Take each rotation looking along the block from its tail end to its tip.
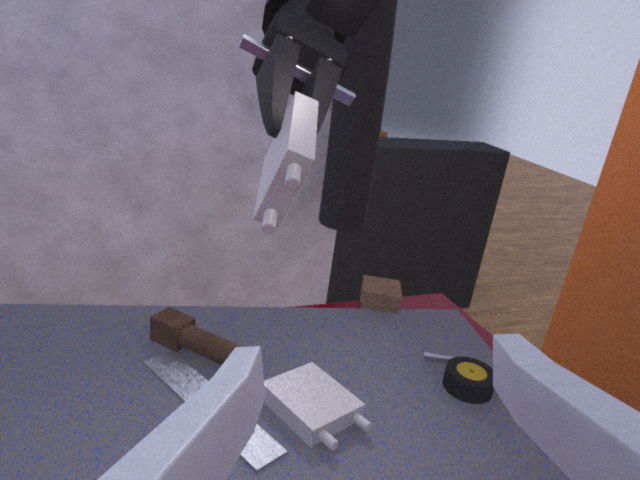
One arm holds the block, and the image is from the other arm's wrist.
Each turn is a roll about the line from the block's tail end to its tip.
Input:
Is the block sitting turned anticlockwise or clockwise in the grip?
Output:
Clockwise
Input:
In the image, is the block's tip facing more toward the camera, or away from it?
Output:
Toward
